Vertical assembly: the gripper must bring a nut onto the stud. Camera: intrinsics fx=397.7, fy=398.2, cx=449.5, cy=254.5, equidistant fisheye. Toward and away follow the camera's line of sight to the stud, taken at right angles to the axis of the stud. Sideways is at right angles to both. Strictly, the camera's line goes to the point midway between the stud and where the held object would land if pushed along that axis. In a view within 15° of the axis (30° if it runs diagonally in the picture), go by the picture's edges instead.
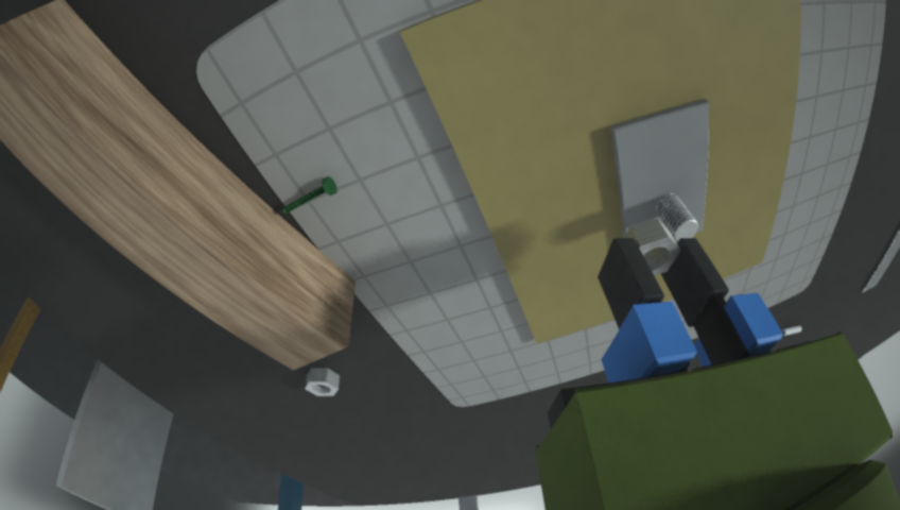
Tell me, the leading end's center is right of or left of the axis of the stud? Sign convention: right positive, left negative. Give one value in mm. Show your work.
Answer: Leading end at [643, 240], stud at [686, 231]
Gap along the axis ≈ 1.6 mm
Pushed straight on, it lands at [642, 237]
Its miss has a component of 40.4 px left
Scale that way ≈ 2.5 px/mm
Offset = 40.4 / 2.5 = 16.2 mm
Answer: -16.2
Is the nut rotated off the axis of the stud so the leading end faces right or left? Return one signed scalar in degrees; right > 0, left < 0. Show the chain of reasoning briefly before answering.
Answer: Leading end at [643, 240]
10 mm back along its center line: [654, 259]
If it were straight, that would be at [654, 258]
The difference has a component of 0.6 px left
At about 2.7 px/mm, that's 0.6 / 2.7 = 0.2 mm
Its tail end leans asin(0.2 / 10) = 1° that way, so its leading end points right
Answer: 1
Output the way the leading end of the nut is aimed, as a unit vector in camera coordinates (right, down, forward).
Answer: [-0.06, -0.70, 0.71]
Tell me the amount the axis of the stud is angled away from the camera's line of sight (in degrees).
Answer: 54
